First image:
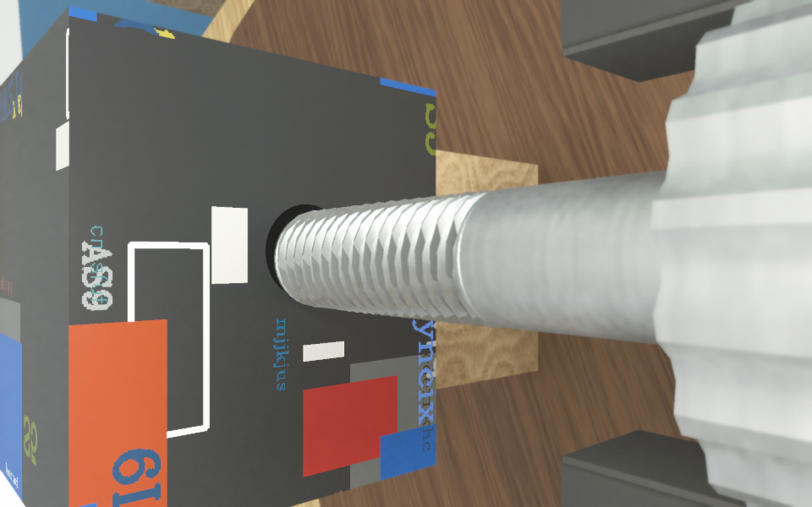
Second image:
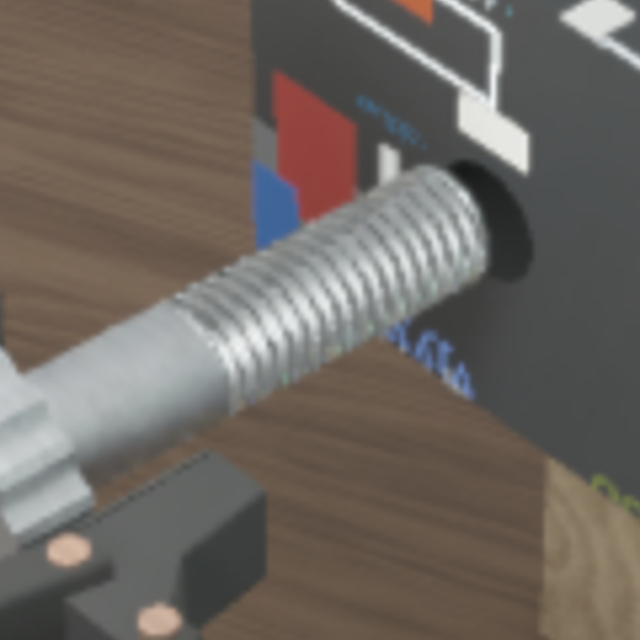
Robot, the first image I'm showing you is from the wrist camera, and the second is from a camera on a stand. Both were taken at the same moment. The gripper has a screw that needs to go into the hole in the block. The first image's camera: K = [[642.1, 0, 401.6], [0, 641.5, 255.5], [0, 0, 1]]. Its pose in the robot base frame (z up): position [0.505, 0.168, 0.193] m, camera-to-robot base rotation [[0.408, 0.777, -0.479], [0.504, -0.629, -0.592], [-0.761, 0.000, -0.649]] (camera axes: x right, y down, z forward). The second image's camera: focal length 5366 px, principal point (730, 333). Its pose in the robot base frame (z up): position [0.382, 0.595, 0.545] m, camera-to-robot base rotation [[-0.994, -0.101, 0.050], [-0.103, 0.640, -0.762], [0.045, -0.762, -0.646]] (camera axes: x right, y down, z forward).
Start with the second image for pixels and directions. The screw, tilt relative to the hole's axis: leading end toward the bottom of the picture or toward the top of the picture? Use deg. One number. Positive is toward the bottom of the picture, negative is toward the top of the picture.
1.2
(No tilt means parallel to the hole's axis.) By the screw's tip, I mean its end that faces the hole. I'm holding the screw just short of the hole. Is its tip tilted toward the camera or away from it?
Away from the camera.
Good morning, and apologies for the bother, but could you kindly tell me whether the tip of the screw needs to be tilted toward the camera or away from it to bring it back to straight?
Toward
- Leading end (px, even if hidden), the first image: (315, 259)
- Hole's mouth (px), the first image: (308, 251)
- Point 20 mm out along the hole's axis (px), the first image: (380, 250)
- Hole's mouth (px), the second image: (486, 221)
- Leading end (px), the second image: (447, 222)
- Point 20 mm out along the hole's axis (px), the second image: (363, 292)
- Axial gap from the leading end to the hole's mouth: 5.3 mm
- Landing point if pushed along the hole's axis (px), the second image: (479, 204)
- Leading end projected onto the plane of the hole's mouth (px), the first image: (298, 259)
